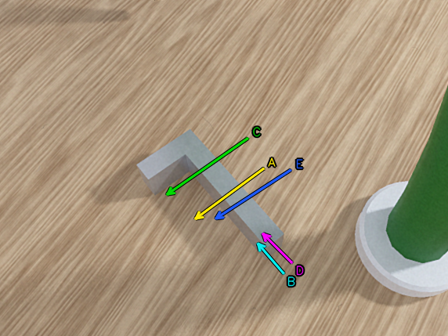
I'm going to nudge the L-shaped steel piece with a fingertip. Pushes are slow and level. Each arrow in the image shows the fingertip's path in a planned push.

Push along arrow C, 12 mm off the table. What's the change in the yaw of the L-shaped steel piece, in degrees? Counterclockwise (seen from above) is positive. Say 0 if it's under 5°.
43
